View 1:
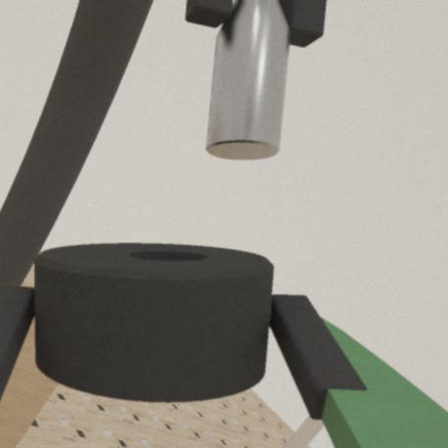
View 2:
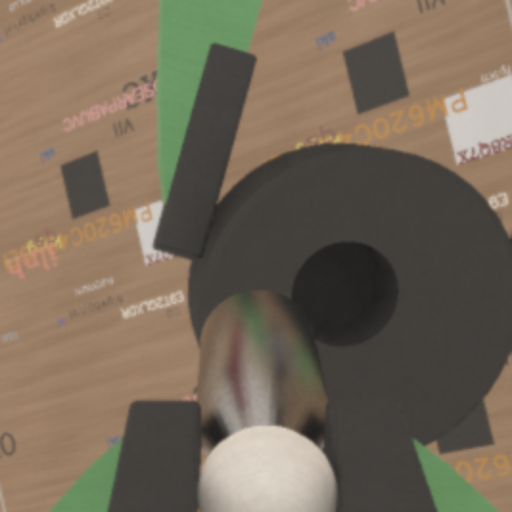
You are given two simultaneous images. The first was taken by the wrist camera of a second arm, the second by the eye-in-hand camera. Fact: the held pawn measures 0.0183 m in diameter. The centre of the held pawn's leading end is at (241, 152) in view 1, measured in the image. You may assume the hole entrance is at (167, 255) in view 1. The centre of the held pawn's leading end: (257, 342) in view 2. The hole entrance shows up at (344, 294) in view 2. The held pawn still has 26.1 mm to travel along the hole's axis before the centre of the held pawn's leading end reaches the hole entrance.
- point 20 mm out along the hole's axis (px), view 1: (171, 174)
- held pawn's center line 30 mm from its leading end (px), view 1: (253, 33)
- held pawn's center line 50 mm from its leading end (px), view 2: (267, 501)
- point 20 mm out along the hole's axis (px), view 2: (371, 316)
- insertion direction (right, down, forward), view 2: [-0.01, -0.28, 0.96]
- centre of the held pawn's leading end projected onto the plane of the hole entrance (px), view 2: (238, 311)
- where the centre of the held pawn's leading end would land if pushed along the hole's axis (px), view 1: (234, 253)
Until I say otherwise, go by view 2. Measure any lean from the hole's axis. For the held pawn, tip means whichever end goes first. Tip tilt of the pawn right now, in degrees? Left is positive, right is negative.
-6°
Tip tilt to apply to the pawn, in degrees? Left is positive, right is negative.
+6°
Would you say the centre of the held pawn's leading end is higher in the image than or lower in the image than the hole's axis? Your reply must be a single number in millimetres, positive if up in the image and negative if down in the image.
-3
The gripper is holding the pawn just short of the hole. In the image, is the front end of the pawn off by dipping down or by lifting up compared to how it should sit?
up
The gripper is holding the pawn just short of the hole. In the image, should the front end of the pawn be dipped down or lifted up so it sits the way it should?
down
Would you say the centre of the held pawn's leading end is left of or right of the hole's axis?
left
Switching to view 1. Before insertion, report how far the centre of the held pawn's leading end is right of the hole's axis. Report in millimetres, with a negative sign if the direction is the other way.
17
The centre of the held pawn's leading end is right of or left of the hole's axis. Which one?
right
